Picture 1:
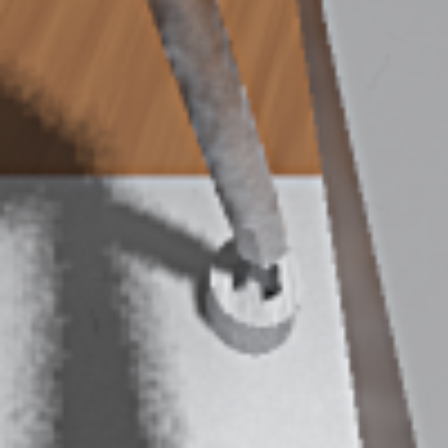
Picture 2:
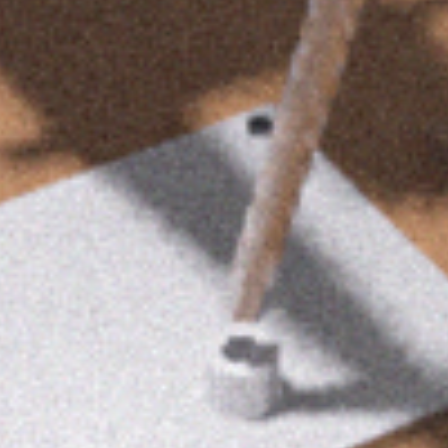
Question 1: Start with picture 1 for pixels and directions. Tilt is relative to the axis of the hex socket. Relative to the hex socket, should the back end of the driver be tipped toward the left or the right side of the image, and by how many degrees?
Toward the right side, 15 degrees
